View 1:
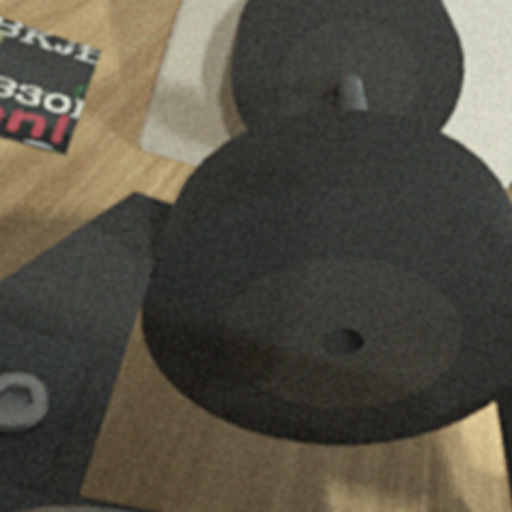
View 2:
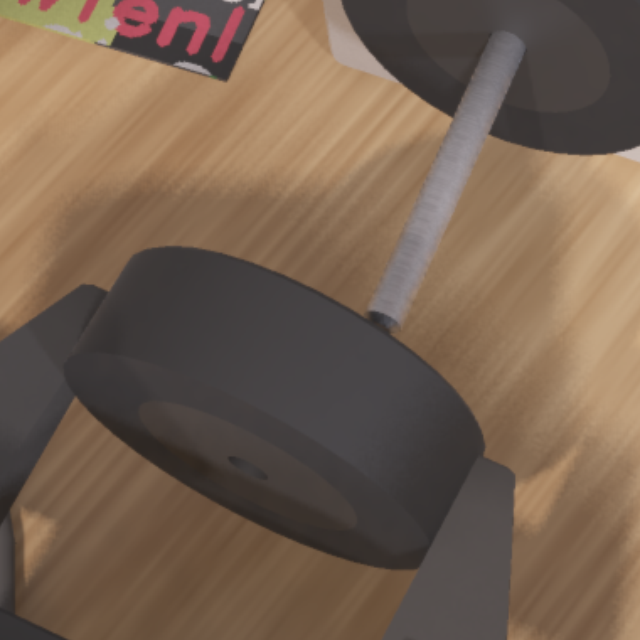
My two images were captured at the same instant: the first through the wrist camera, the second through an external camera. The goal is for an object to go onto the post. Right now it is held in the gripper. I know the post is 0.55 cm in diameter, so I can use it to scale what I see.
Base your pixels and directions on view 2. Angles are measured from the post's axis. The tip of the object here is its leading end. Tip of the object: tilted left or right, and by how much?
Right by 4.2°
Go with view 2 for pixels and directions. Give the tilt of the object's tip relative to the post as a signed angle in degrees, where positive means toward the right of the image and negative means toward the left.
+4.2°
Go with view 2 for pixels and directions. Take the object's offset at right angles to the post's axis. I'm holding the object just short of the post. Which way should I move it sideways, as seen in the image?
Right.
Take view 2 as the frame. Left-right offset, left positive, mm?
6.9 mm
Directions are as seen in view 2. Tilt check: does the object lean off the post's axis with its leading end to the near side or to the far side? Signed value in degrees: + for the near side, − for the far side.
+2.0
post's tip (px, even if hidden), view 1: (375, 233)
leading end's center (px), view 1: (342, 255)
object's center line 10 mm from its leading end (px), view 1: (342, 304)
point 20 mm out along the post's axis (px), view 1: (391, 327)
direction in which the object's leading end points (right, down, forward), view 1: [0.00, -0.64, 0.77]
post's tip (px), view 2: (379, 328)
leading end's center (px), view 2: (307, 362)
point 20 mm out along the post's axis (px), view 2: (321, 456)
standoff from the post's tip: 8.2 mm
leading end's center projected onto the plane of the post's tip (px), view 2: (331, 311)
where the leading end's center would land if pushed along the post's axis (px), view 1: (338, 220)
